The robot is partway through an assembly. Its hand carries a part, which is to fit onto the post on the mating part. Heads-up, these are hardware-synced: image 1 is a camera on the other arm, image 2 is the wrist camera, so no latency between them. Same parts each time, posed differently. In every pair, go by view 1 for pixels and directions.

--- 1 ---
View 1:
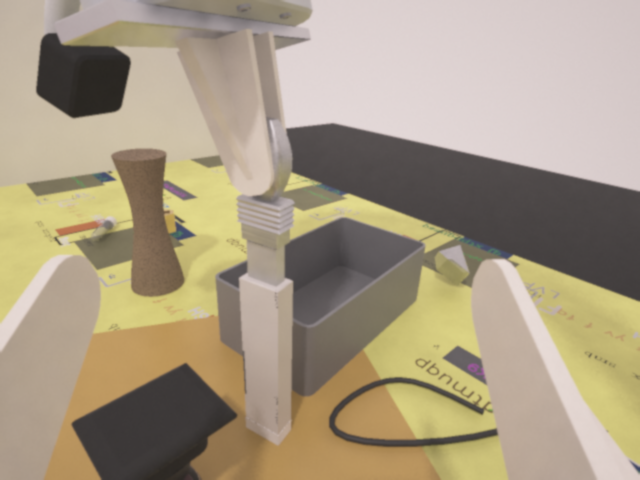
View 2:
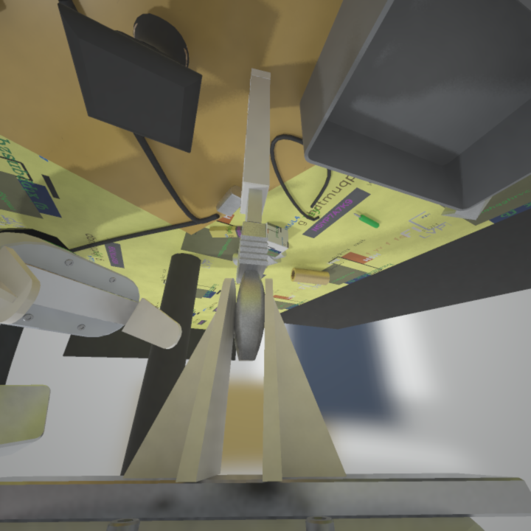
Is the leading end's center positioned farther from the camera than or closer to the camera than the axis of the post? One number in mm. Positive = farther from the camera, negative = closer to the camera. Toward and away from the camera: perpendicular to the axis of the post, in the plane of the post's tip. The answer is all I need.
0.0
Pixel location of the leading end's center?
(265, 240)
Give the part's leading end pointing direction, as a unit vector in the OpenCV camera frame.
[-0.05, 0.90, 0.43]

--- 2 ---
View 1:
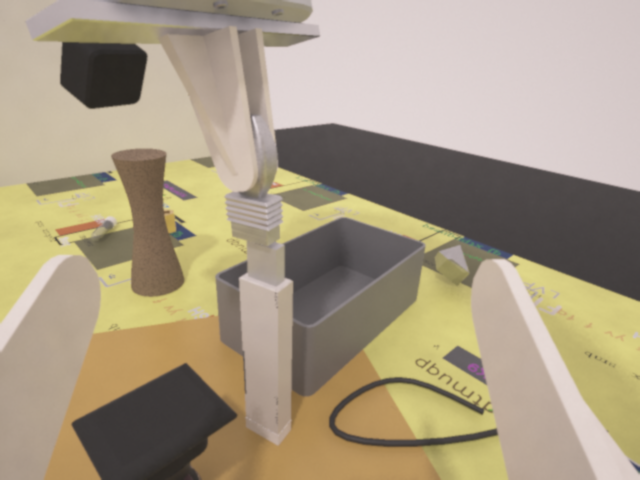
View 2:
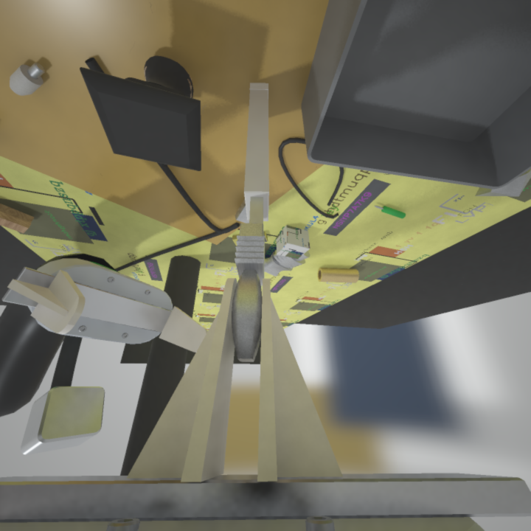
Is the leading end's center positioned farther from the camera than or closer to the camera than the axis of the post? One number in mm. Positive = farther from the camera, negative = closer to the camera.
1.4
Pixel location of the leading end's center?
(256, 237)
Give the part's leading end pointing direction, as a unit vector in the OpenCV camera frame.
[-0.01, 0.91, 0.42]

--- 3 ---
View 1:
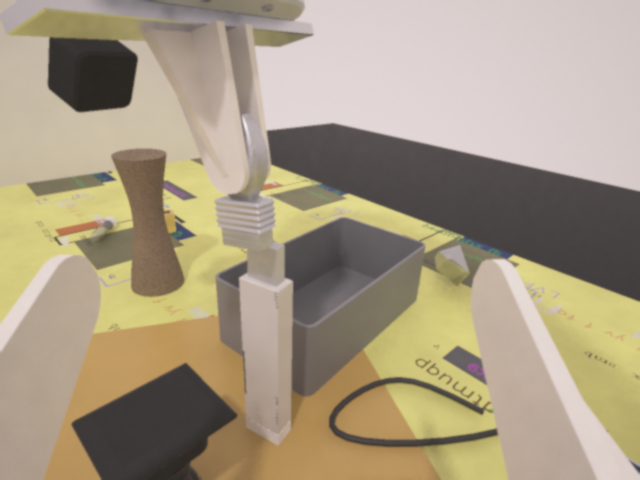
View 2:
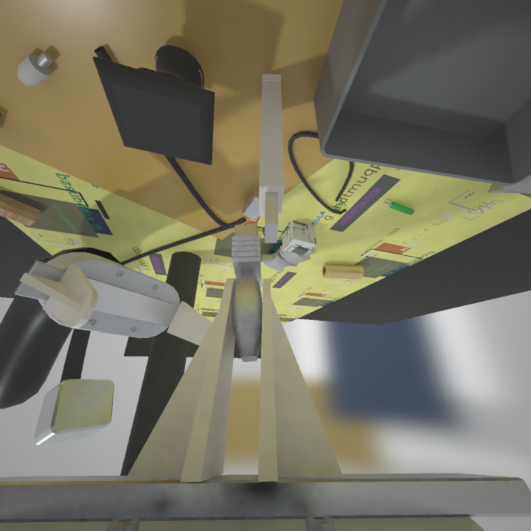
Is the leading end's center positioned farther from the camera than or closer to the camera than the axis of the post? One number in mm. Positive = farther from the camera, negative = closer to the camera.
-9.1
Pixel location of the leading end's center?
(248, 244)
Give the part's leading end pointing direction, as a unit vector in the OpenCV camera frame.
[0.03, 0.95, 0.31]

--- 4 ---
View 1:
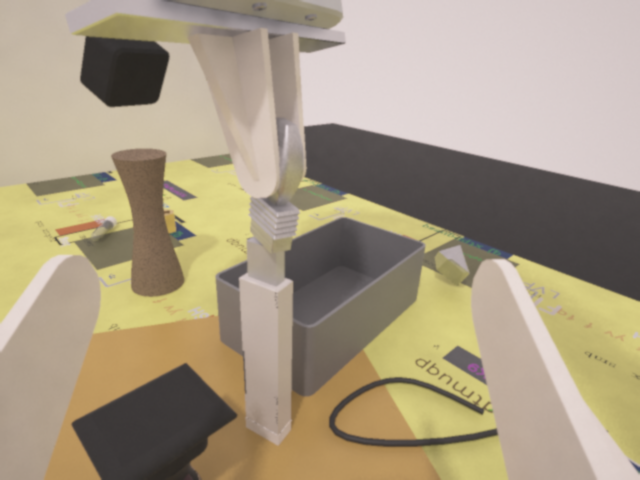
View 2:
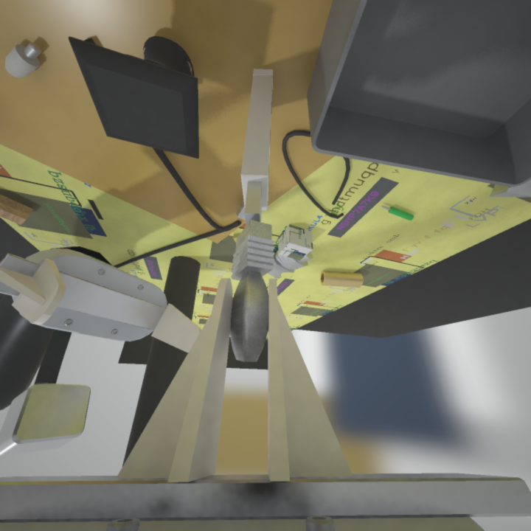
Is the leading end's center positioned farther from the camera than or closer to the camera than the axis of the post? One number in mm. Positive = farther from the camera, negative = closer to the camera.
-1.6
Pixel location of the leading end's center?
(269, 240)
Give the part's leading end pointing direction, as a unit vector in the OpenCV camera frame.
[-0.17, 0.86, 0.48]

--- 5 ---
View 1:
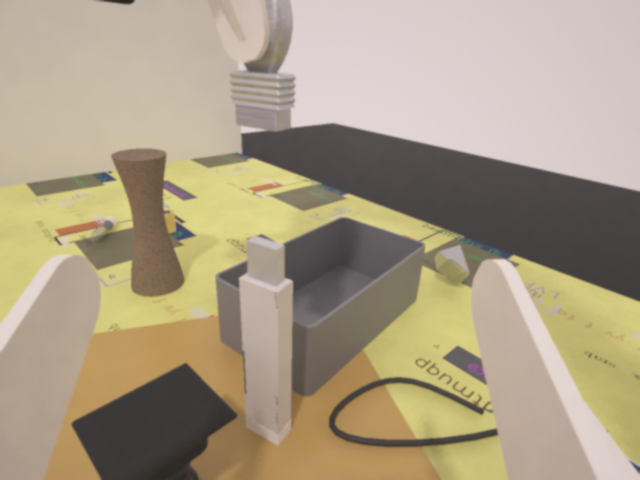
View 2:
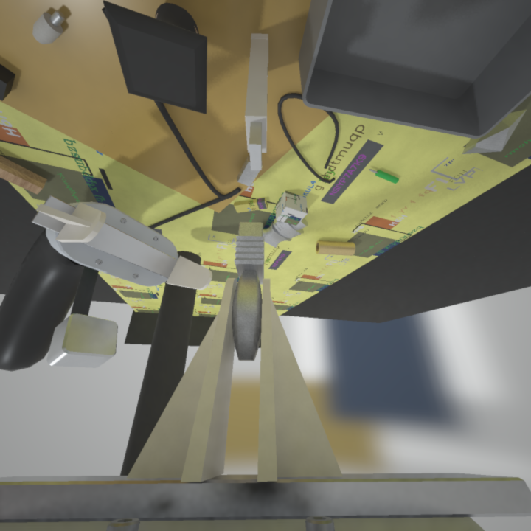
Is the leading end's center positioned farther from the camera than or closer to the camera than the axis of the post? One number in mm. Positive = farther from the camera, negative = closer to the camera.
0.0
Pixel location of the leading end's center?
(263, 126)
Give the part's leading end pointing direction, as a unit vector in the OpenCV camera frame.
[-0.05, 0.90, 0.42]

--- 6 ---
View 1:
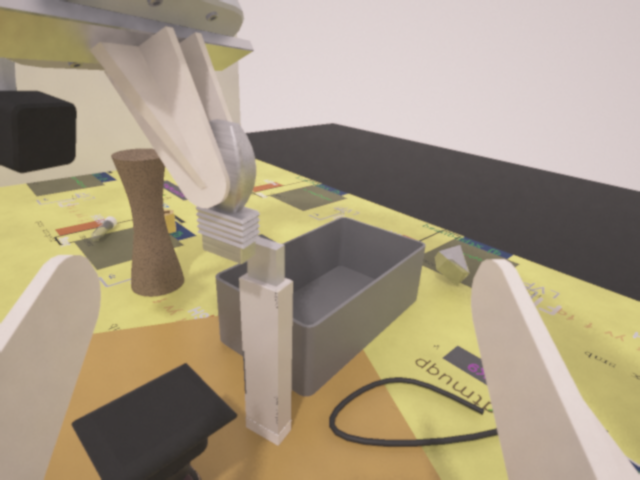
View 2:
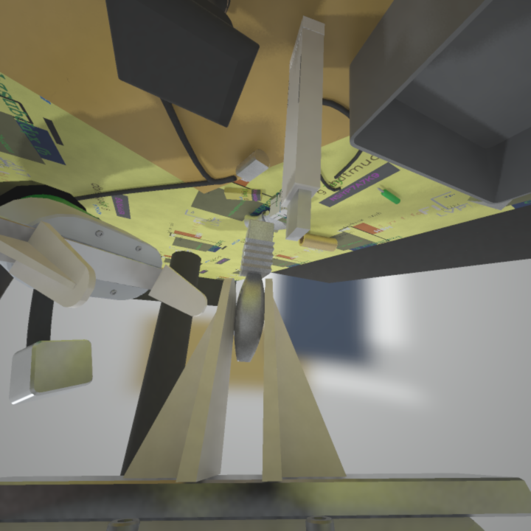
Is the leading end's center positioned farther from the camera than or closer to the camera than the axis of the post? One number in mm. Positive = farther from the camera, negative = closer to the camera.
-12.6
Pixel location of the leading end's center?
(229, 252)
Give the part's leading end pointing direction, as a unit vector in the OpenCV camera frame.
[-0.08, 0.88, 0.47]
